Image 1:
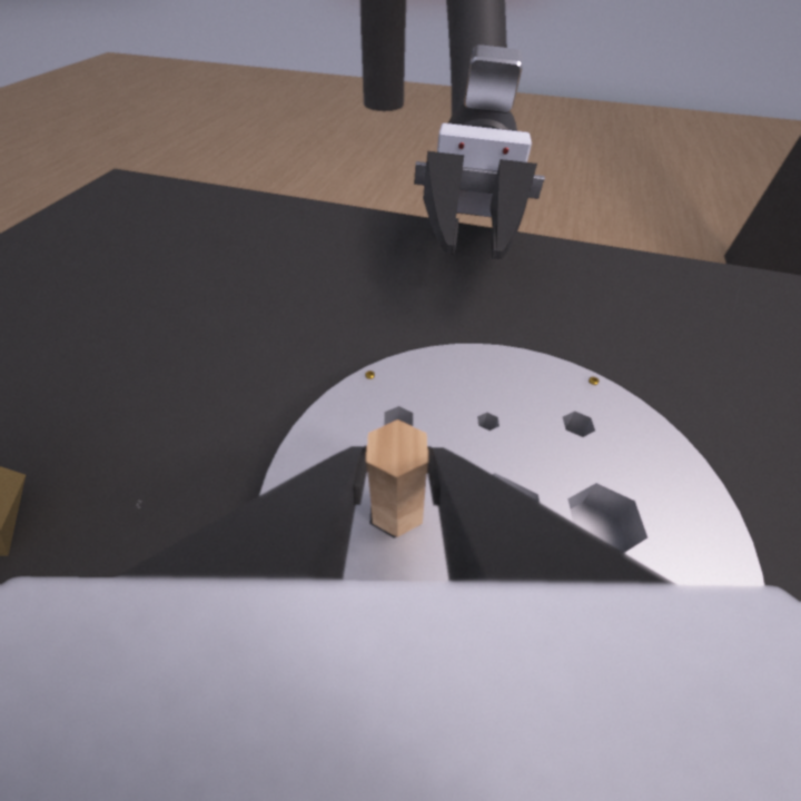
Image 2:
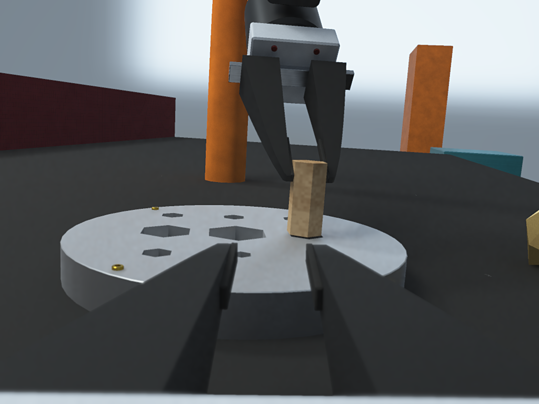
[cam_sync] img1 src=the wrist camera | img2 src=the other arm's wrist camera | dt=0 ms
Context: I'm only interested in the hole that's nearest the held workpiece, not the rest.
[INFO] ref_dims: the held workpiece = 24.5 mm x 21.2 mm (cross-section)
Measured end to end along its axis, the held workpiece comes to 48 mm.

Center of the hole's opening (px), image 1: [395, 511]
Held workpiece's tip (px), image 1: [397, 510]
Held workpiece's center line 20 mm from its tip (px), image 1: [397, 487]
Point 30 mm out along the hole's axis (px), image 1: [395, 475]
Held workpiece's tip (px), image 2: [303, 232]
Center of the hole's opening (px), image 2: [305, 234]
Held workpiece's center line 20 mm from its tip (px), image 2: [306, 203]
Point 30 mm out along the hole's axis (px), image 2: [308, 190]
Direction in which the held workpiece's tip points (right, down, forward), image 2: [-0.07, 0.98, 0.16]
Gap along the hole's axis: 1.2 mm
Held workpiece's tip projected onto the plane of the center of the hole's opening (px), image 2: [303, 234]
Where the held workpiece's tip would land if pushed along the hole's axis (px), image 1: [397, 511]
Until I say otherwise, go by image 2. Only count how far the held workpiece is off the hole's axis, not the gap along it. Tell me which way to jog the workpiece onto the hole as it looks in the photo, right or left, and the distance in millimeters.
Right, 1.3 millimeters
